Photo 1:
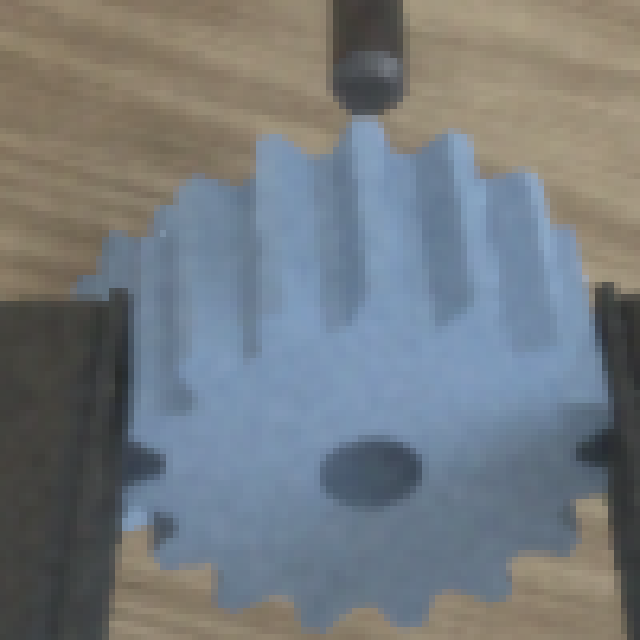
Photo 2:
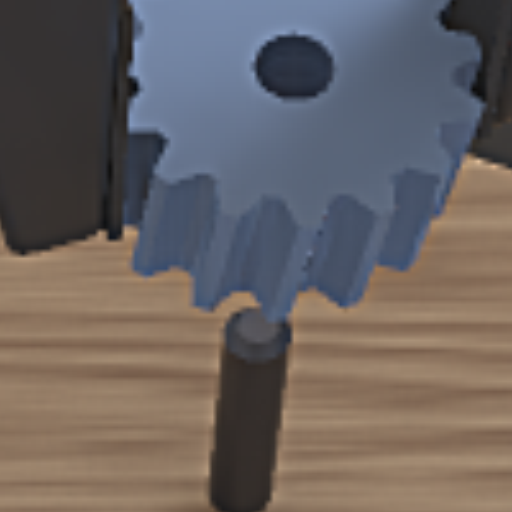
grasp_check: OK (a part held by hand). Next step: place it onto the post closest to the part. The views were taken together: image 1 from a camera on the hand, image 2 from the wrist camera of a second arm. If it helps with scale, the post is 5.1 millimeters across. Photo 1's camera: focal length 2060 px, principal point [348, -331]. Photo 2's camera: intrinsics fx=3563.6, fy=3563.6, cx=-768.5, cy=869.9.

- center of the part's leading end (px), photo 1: [355, 291]
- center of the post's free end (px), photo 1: [368, 92]
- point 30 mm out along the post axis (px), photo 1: [374, 430]
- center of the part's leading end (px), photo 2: [263, 166]
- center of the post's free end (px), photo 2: [258, 325]
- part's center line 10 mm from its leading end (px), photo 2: [288, 85]
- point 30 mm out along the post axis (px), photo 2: [287, 65]
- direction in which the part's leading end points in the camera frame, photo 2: [0.10, 0.37, 0.92]
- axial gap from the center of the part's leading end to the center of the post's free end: 19.4 mm
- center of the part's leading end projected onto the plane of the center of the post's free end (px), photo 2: [246, 328]
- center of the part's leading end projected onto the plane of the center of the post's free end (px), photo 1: [354, 92]
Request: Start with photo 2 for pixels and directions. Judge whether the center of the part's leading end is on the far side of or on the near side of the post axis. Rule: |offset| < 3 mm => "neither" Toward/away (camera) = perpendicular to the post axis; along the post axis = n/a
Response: neither
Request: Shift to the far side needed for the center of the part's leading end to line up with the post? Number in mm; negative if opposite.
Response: 0.3
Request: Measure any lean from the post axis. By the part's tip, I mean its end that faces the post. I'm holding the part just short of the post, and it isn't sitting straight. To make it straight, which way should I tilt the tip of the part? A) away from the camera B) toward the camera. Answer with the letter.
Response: B
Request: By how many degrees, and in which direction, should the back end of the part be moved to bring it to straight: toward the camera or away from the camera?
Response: 5°, away from the camera
